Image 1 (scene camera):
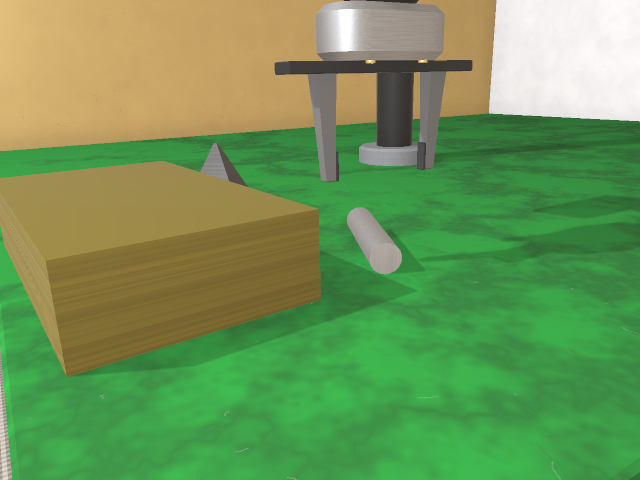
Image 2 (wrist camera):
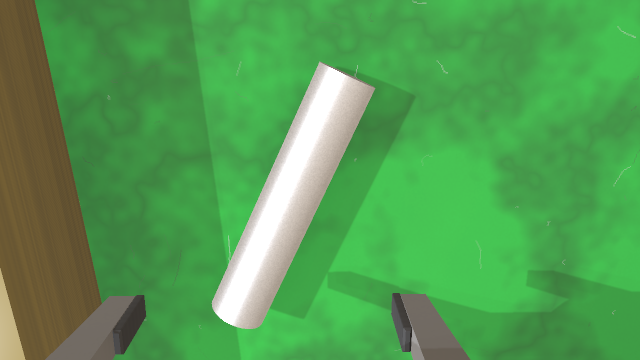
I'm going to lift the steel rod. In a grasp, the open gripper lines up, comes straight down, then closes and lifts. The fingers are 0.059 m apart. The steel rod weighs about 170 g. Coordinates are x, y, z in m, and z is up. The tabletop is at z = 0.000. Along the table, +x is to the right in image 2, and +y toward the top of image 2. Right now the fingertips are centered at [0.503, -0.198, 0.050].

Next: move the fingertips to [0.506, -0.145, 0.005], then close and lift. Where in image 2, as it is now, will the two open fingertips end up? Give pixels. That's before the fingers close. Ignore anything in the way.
[188, 69] and [386, 69]

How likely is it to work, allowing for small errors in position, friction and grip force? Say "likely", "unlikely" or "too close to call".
too close to call

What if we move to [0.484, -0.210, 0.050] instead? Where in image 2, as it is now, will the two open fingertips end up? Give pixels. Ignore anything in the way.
[73, 347] and [314, 345]

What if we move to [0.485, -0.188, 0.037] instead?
[86, 242] and [314, 241]

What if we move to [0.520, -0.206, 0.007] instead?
[240, 259] and [421, 258]

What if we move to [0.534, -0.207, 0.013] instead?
[283, 271] and [470, 270]

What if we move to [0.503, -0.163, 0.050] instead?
[131, 163] and [397, 162]
